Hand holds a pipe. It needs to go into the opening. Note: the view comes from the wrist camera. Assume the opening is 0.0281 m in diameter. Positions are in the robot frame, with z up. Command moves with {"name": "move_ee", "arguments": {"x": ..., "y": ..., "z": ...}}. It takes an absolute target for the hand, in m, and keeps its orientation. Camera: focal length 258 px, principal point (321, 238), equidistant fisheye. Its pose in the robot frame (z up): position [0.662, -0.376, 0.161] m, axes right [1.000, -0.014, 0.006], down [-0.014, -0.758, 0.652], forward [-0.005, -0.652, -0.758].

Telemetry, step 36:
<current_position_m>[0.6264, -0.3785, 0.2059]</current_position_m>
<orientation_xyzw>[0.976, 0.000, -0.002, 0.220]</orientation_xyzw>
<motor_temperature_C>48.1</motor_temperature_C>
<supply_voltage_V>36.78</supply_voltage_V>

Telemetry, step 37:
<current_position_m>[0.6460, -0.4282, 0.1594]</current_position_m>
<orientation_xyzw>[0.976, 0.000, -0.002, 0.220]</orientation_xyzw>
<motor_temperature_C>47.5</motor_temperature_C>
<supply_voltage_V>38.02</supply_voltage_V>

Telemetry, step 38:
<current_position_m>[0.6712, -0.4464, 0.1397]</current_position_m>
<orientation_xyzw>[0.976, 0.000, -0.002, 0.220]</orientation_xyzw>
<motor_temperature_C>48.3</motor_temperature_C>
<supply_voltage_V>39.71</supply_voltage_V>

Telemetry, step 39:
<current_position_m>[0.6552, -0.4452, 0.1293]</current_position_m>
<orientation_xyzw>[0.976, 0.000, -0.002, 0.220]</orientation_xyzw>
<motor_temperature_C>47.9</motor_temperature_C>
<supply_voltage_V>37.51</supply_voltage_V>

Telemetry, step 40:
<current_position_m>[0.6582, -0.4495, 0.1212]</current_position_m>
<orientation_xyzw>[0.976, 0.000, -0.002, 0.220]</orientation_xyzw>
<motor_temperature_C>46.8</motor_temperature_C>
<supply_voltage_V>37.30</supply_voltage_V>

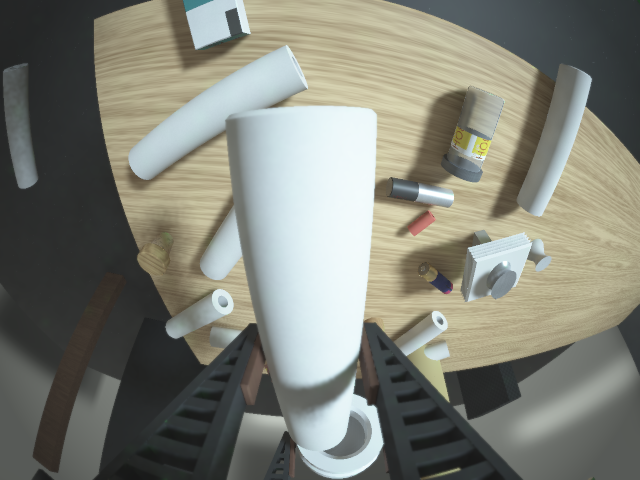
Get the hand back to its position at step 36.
{"name": "move_ee", "arguments": {"x": 0.6264, "y": -0.3785, "z": 0.2059}}
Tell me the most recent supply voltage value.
37.30 V
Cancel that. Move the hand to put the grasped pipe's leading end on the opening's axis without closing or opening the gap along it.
{"name": "move_ee", "arguments": {"x": 0.6695, "y": -0.4495, "z": 0.1214}}
